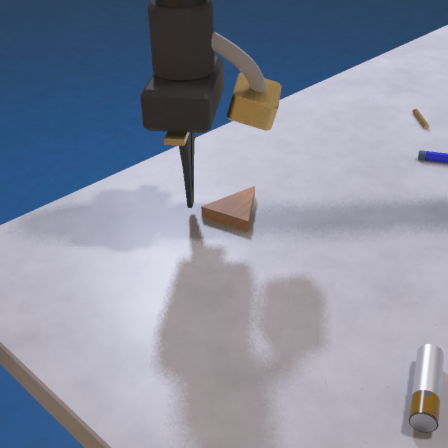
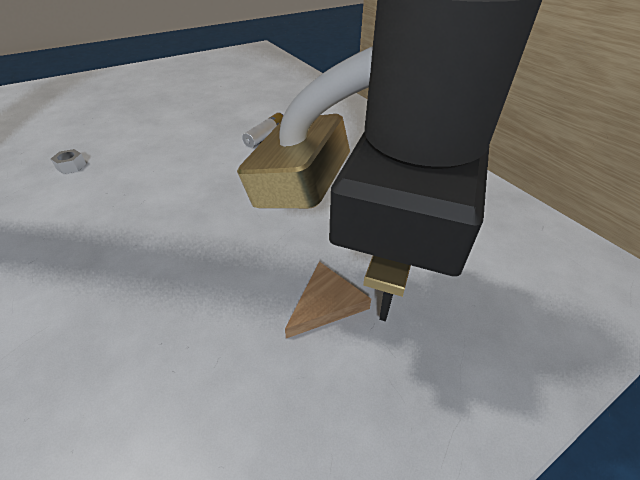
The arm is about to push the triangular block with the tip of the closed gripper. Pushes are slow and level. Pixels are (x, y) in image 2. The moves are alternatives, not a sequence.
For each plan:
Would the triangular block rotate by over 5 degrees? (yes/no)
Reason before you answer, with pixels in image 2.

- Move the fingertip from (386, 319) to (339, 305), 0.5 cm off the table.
Center of mass: (325, 299)
The line of the push goes through the center of mass.
The fingertip meets that side 47° from head-on, so it slides along it, and the force ends up right of the center of mass.
That turns it counterclockwise.
Answer: yes

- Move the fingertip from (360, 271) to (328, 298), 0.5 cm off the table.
Center of mass: (325, 299)
Looking along the push, its line passes 0.1 cm left of the center of mass.
That leaves almost no lever to turn it.
Answer: no

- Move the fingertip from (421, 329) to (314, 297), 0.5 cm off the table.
Center of mass: (325, 299)
The line of the push goes through the center of mass.
The fingertip meets that side 47° from head-on, so it slides along it, and the force ends up right of the center of mass.
That turns it counterclockwise.
Answer: yes

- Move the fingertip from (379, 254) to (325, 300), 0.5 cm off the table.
Center of mass: (325, 299)
The line of the push goes through the center of mass.
That leaves almost no lever to turn it.
Answer: no

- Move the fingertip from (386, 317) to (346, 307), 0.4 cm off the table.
Center of mass: (325, 299)
The line of the push goes through the center of mass.
The fingertip meets that side 49° from head-on, so it slides along it, and the force ends up right of the center of mass.
That turns it counterclockwise.
Answer: yes
